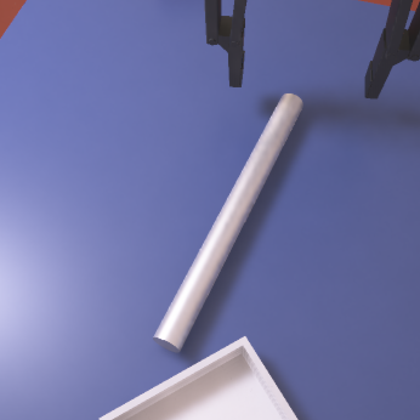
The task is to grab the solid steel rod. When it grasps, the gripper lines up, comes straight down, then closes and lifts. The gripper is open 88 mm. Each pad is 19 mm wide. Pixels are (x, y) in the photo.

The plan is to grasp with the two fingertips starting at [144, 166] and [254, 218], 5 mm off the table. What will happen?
It's held firmly, and lifts cleanly.
